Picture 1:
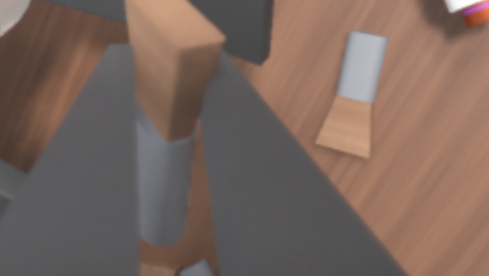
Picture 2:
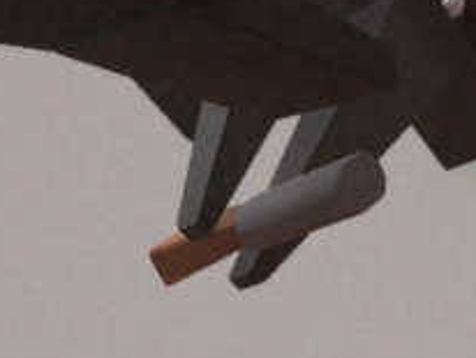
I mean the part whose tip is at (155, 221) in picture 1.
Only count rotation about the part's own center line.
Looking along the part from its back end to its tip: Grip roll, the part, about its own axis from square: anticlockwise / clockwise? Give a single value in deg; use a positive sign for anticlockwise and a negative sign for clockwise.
+22
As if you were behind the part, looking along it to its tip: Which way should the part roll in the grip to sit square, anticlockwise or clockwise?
Clockwise
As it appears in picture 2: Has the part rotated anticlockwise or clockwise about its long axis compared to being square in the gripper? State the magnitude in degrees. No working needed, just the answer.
Clockwise, 22 deg
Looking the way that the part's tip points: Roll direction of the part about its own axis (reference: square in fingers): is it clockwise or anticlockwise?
Anticlockwise
